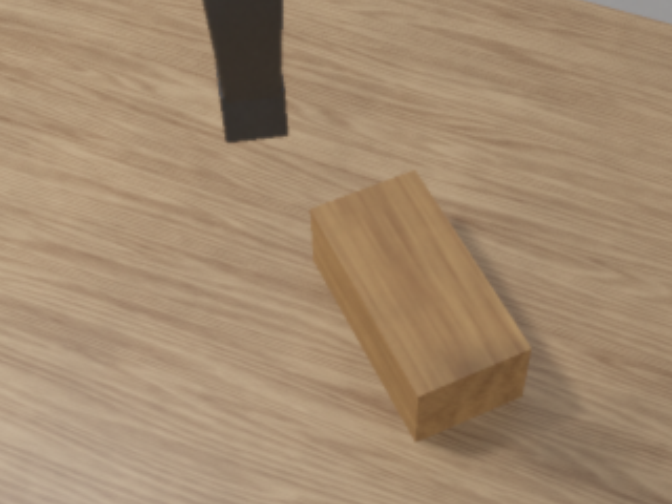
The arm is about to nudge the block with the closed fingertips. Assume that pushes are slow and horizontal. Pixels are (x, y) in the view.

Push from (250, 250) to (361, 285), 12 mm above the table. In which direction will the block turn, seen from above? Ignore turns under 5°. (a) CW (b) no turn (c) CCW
a
